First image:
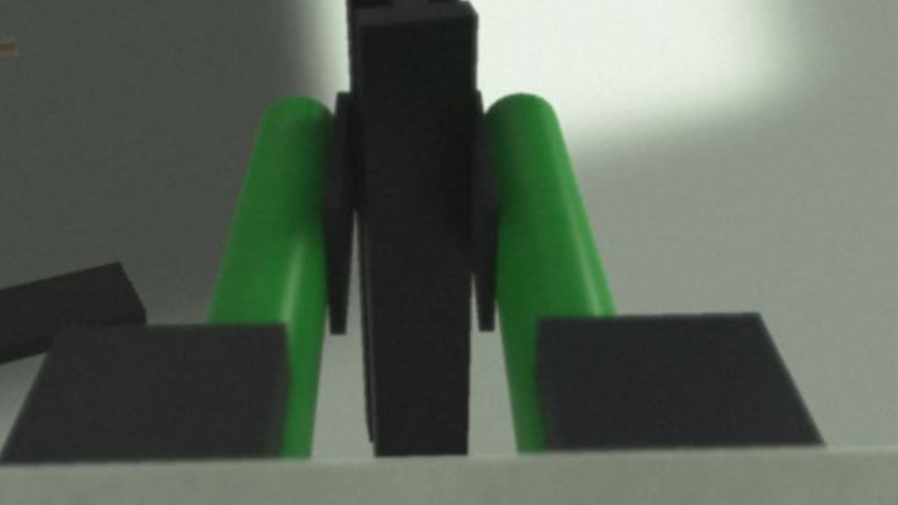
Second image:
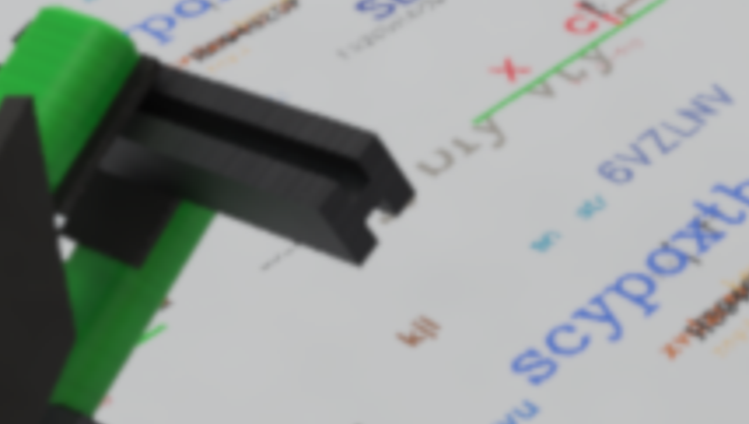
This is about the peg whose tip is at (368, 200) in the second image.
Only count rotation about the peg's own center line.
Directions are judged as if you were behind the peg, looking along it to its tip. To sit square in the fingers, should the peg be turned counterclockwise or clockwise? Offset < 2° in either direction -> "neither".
clockwise

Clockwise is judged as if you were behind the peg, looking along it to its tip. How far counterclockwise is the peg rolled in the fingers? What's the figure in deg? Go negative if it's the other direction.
+10

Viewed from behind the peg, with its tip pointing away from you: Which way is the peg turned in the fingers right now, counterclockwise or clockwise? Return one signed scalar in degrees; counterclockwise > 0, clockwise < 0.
+10

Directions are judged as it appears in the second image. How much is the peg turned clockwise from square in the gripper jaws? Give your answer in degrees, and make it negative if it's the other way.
+10
